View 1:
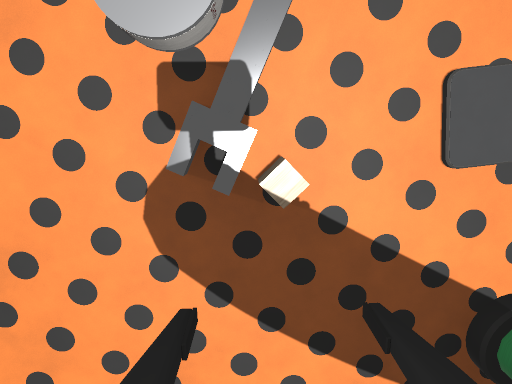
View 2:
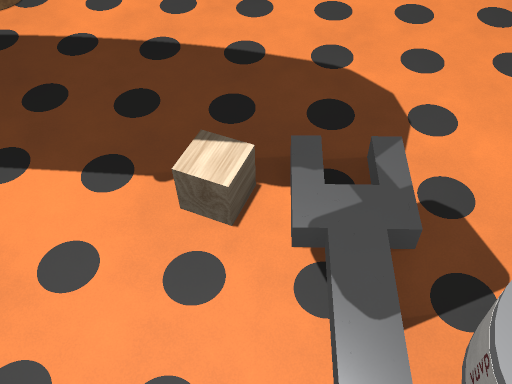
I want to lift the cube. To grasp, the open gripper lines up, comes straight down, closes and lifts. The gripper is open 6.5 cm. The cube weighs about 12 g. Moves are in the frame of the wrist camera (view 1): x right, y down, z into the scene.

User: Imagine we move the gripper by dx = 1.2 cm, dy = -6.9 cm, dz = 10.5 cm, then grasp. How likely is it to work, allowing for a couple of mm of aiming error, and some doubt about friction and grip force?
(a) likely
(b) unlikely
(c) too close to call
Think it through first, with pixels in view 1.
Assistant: Open fingertips: (241, 164) and (326, 162)
Their height above the table: 2.0 cm
Way in: clear.
The fingers overlap it by 0.6 cm from their tips.
They meet a corner or a slope.
That's too steep for friction to hold.
Answer: b

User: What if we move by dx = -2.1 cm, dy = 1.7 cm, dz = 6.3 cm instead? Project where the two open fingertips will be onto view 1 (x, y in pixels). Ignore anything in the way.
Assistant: (183, 298) and (289, 295)

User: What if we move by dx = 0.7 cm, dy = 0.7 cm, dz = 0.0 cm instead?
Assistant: (216, 333) and (380, 327)

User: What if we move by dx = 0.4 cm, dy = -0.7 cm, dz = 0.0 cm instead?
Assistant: (207, 295) and (371, 290)

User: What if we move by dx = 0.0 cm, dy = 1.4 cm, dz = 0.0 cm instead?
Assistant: (197, 350) and (362, 345)
